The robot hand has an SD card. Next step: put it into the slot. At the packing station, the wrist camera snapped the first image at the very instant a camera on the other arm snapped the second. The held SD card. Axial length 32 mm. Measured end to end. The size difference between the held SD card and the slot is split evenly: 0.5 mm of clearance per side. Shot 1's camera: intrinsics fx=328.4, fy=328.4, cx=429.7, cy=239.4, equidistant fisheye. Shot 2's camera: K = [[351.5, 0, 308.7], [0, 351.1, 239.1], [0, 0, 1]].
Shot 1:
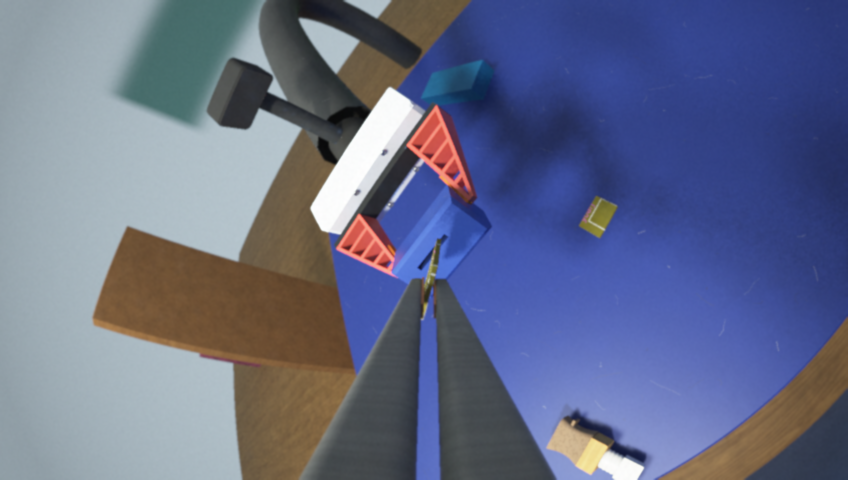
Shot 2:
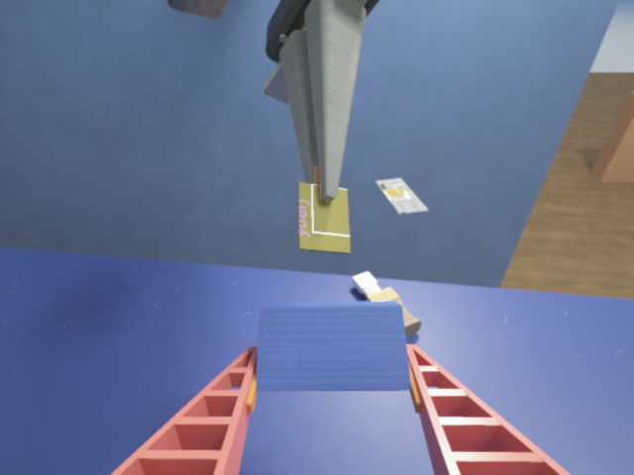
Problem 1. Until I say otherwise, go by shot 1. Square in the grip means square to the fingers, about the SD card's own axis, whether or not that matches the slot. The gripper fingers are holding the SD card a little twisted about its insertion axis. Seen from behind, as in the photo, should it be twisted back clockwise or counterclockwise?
Counterclockwise
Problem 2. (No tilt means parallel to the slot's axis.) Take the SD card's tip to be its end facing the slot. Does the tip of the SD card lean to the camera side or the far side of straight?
It leans to the far side, by 3°.
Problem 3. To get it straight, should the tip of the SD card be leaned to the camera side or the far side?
Lean it 3° to the camera side.
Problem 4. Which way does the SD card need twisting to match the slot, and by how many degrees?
Clockwise, 23°
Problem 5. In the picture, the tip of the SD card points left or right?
right
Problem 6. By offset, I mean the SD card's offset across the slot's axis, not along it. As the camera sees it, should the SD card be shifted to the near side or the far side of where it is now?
the far side
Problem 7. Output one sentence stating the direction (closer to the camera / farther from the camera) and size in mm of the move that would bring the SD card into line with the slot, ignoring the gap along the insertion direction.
Move it 5.8 mm farther from the camera.
